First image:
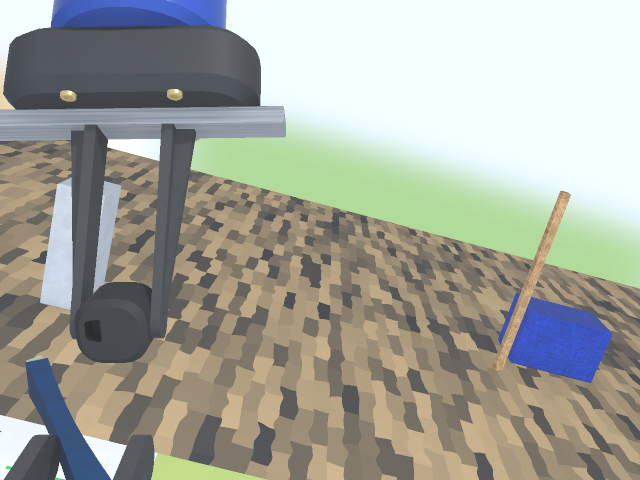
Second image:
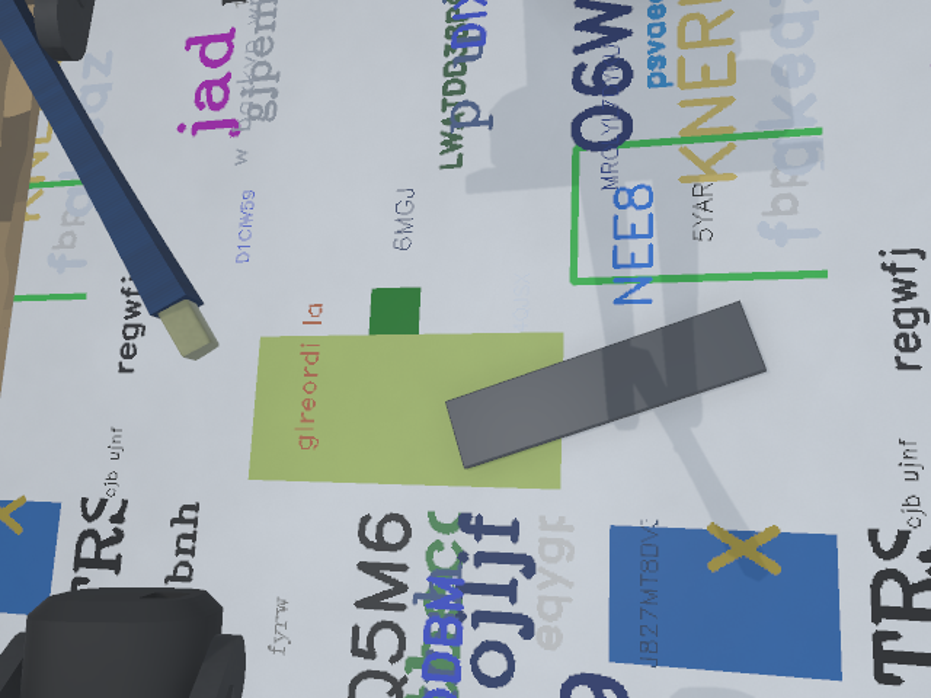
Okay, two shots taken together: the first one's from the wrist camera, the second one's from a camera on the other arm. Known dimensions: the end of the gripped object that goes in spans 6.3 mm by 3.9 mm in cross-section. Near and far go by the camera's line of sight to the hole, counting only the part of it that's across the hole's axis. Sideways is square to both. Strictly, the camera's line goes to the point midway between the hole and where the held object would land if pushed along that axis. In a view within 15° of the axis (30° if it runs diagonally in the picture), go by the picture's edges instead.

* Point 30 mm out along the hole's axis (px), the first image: (51, 379)
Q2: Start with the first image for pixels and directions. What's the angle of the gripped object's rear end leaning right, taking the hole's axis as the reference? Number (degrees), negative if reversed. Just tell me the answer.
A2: +19
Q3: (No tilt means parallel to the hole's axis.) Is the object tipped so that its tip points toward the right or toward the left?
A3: Its tip points toward the left.
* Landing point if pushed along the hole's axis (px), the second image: (187, 598)
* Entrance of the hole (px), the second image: (165, 595)
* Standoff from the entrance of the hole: 30 mm
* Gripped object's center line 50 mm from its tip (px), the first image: (74, 458)
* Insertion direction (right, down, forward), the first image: [0.00, -0.26, 0.96]
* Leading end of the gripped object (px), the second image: (202, 351)
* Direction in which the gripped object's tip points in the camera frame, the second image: [0.51, 0.86, -0.07]
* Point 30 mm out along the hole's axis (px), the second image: (181, 356)
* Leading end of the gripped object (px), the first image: (34, 368)
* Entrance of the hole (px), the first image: (92, 331)
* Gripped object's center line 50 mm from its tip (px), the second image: (13, 21)
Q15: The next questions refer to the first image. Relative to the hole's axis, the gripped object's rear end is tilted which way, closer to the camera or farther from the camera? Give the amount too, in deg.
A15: Closer, 26°
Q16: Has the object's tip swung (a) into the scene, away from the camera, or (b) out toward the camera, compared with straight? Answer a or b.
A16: a
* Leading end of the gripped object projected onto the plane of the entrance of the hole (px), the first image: (79, 320)
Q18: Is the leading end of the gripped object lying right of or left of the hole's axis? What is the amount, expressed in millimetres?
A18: Left, 5 mm
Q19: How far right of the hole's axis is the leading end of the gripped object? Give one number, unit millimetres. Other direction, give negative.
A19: -5
